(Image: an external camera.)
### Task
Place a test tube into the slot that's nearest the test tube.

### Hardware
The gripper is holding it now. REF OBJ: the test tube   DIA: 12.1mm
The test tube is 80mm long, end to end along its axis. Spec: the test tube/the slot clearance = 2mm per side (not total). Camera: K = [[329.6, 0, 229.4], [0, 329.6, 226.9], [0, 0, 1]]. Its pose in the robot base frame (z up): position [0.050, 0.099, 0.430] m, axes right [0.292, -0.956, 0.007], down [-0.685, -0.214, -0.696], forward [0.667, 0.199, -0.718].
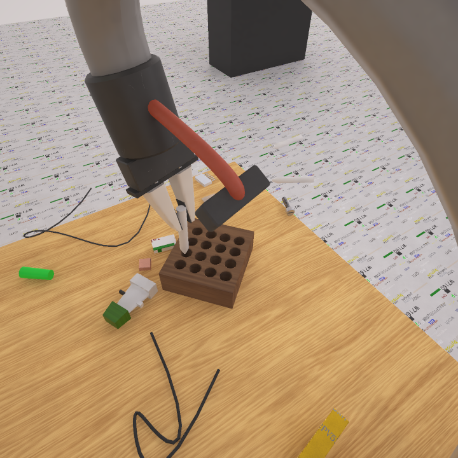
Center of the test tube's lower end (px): (184, 253)
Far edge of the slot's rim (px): (185, 248)
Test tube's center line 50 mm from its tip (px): (182, 226)
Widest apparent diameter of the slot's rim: 11 px
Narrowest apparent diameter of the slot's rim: 9 px
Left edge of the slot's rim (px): (180, 253)
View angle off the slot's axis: 40°
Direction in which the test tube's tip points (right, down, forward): [-0.04, 0.72, 0.69]
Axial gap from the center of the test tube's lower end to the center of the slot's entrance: 7.4 mm
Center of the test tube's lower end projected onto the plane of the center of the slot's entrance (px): (185, 256)
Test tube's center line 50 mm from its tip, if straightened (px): (181, 227)
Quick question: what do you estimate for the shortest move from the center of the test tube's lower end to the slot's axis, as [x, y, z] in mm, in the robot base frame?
[7.2, 1.6, 0.0]
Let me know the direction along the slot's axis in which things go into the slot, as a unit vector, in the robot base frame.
[0.00, 0.00, -1.00]
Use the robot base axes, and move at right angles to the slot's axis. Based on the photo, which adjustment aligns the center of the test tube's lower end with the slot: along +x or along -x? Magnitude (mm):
+x, 7.2 mm
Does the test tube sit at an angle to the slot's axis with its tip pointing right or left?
Left
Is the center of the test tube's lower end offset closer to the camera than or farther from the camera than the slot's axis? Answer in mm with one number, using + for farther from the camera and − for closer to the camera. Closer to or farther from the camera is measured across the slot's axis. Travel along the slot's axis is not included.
-7.1
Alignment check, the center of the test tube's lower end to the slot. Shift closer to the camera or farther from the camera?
Farther
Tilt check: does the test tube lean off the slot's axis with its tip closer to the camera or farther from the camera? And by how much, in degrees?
Closer, 2°
